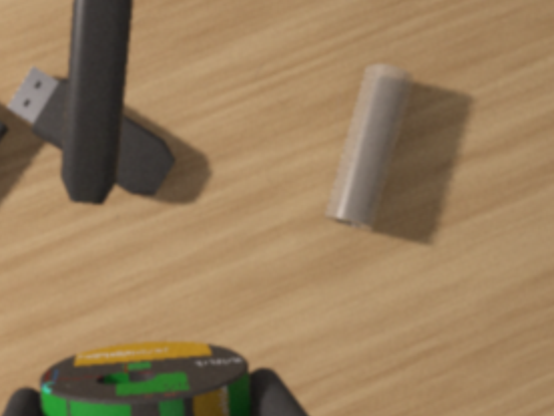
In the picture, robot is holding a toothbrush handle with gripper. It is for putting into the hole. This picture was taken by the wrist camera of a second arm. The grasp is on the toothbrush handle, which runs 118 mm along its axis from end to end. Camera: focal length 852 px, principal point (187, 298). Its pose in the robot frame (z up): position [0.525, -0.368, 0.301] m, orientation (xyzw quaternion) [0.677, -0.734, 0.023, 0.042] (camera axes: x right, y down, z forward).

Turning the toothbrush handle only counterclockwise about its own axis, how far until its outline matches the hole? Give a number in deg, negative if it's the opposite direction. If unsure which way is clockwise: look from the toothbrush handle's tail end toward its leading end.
2
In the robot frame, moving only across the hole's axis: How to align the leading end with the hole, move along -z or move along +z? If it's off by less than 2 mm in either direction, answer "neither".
neither
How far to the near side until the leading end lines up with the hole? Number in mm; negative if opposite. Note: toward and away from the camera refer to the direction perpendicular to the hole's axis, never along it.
0
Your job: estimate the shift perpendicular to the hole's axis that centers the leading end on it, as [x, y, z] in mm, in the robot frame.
[0.0, -4.4, -0.1]
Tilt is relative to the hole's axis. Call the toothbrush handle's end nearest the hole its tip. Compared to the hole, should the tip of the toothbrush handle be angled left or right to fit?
Right.
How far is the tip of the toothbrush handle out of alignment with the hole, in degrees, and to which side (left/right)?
10 degrees, left
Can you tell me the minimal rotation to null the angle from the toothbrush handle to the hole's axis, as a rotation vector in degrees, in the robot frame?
[-2, 5, 9]
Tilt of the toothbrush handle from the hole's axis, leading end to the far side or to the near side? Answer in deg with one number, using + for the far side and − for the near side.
5
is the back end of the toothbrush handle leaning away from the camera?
no
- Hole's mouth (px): (126, 377)
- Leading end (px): (86, 202)
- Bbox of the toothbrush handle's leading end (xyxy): [70, 199, 103, 204]
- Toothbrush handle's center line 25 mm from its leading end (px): (99, 53)
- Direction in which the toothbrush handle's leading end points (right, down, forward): [-0.11, 0.96, 0.26]
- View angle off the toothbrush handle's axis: 80°
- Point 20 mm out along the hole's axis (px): (117, 270)
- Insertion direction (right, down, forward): [0.06, 0.98, 0.20]
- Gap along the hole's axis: 32 mm
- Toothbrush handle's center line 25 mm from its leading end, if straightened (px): (74, 53)
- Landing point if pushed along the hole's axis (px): (102, 380)
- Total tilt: 11°
